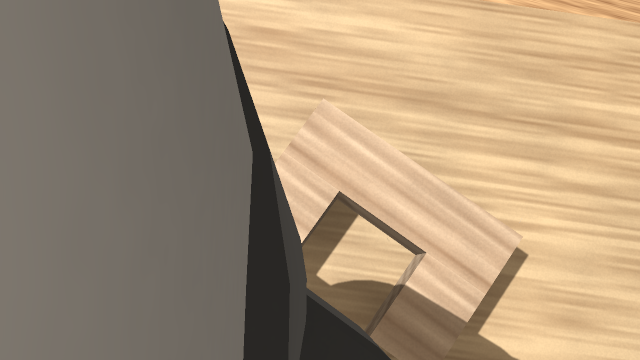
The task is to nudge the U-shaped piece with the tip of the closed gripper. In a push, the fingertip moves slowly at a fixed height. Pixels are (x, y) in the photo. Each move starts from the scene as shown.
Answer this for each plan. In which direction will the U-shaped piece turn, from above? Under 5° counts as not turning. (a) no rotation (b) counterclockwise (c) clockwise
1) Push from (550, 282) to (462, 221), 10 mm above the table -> b
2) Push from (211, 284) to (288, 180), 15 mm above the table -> c
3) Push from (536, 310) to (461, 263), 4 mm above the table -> a
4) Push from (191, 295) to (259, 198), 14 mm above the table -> c
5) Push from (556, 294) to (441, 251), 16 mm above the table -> a
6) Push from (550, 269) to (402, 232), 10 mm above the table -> a
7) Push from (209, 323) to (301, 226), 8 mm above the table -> c
